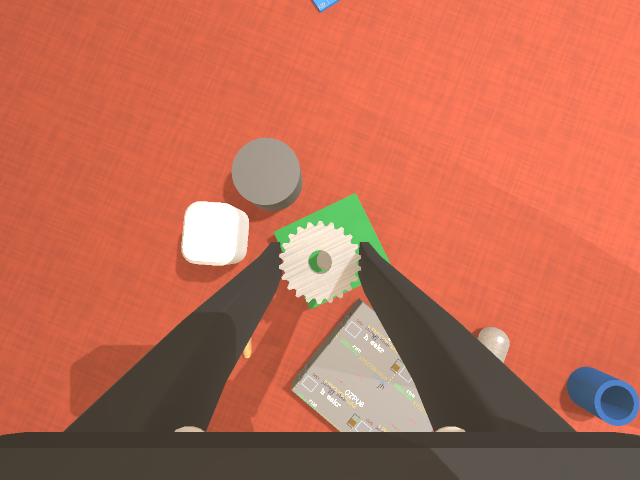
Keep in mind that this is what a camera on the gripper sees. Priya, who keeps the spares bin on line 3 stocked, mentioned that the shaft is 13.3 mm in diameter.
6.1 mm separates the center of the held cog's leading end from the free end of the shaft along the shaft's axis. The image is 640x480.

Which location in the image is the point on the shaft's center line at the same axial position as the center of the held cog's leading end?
[327, 261]
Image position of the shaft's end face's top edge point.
[327, 253]
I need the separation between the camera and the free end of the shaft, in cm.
14.8 cm
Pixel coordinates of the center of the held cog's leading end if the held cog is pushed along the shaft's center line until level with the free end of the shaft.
[320, 260]
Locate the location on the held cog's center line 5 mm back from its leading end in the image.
[320, 261]
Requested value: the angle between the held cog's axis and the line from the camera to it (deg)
3
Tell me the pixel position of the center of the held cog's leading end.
[320, 261]
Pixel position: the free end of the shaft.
[327, 260]
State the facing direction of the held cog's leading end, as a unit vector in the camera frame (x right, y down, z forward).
[0.02, 0.04, 1.00]
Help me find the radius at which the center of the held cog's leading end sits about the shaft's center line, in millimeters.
4
